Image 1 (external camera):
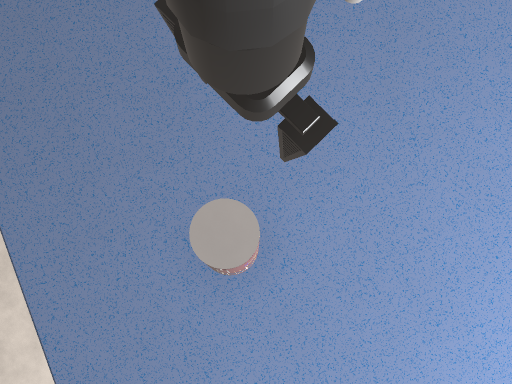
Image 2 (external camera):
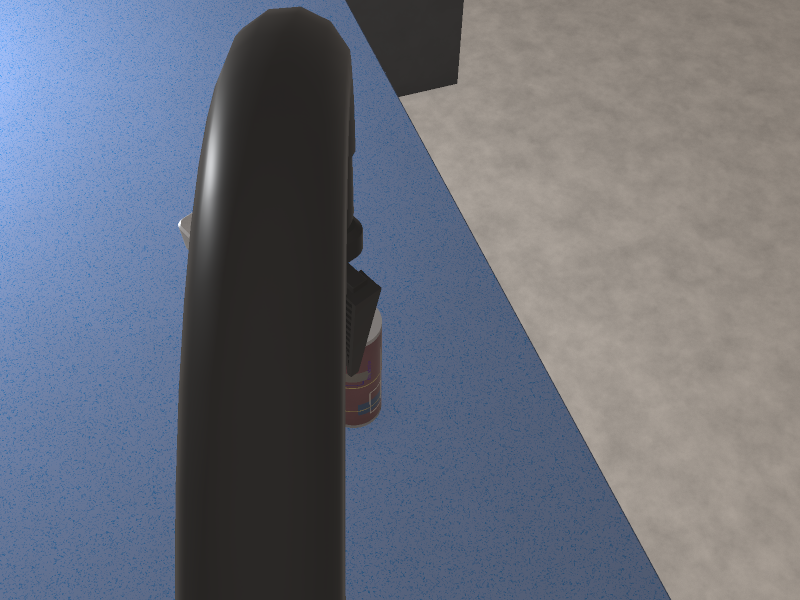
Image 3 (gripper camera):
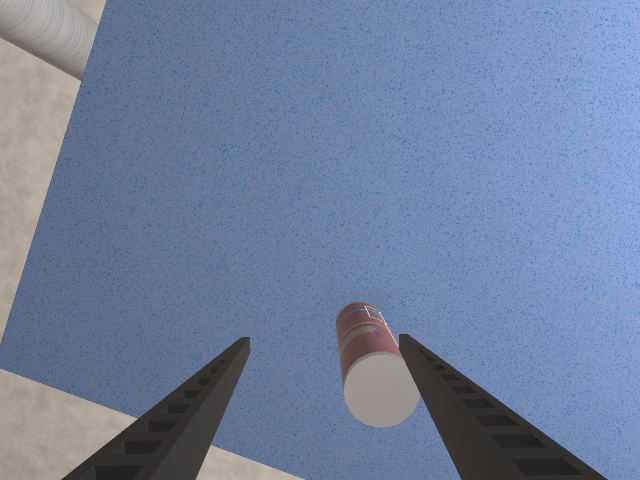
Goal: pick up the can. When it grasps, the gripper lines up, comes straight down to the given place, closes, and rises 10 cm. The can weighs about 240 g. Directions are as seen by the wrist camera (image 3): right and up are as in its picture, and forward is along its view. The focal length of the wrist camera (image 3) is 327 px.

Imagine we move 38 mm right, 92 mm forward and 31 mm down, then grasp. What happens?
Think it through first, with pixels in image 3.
Open fingertips: (326, 347) and (420, 345)
Their height above the table: 112 mm
Way in: clear.
The fingers overlap it by 22 mm from their tips.
They only catch its edge, so the first finger pushes it aside.
Answer: A finger catches its edge, and pushes it aside.

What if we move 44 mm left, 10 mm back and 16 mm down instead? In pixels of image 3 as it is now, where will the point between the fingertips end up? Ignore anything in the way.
(225, 386)

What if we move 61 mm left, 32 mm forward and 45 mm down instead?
(217, 403)

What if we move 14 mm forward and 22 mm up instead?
(324, 293)

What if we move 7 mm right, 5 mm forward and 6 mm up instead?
(337, 327)
